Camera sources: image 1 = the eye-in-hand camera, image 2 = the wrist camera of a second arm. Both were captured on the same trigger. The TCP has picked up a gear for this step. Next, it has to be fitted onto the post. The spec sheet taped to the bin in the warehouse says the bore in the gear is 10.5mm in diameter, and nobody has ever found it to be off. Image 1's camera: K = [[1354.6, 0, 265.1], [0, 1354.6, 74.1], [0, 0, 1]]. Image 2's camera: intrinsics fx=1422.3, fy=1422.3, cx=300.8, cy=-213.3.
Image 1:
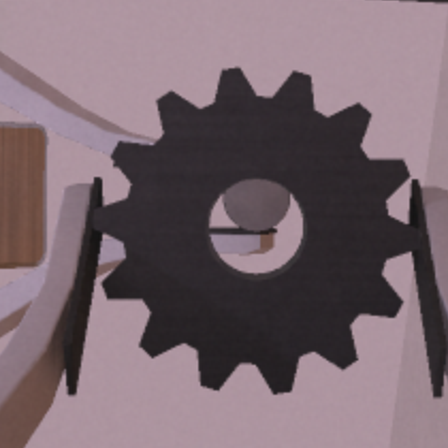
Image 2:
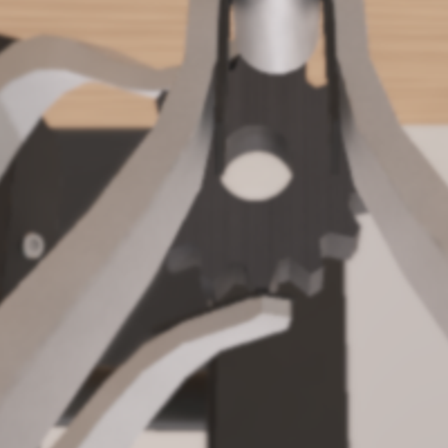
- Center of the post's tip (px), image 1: [256, 198]
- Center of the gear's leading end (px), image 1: [256, 226]
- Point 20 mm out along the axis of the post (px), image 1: [256, 198]
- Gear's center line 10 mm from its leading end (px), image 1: [256, 228]
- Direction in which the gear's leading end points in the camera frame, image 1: [-0.01, 0.09, 1.00]
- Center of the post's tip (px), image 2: [276, 32]
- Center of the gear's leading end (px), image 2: [255, 161]
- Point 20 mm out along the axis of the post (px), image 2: [277, 97]
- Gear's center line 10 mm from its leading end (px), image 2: [256, 184]
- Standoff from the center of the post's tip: 44.7 mm
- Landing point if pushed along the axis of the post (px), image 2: [250, 33]
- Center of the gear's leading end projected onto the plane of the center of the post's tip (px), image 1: [256, 219]
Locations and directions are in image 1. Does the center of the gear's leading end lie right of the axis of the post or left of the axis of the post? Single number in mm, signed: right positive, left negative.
0.0
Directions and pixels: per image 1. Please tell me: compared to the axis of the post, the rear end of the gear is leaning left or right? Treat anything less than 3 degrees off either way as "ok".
ok
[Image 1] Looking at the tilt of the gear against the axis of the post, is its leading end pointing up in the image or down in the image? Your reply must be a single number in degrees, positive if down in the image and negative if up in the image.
0
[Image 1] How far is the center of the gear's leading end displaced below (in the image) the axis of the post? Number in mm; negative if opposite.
3.0
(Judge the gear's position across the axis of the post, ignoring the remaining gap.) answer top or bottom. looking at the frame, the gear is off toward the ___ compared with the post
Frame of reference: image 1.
bottom
